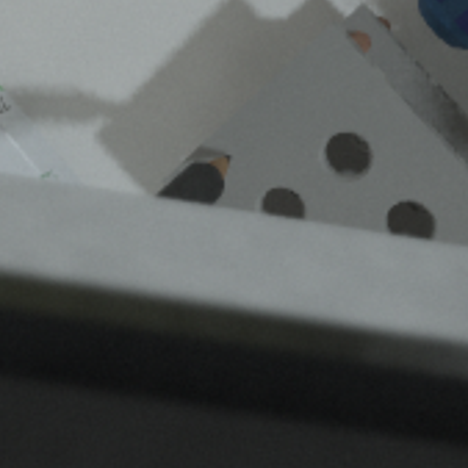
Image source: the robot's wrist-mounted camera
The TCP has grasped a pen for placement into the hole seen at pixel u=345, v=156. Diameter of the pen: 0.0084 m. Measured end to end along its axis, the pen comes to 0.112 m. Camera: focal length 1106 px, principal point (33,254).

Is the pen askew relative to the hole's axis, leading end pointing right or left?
Left
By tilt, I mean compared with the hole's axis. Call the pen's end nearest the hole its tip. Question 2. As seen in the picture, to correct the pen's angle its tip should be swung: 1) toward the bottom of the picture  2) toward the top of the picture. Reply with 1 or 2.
2
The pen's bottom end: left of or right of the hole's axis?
Left
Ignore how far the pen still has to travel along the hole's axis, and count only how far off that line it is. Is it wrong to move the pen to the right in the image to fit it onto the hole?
No
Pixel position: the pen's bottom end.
(229,156)
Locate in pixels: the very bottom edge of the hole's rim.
(342,178)
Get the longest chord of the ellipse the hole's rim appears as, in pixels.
48
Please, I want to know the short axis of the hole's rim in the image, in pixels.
45
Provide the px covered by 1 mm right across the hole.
5.3
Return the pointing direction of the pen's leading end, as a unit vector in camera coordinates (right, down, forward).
[0.40, -0.32, 0.86]
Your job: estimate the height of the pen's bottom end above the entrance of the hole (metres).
0.002
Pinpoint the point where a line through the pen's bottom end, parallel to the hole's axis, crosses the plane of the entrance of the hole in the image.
(232,154)
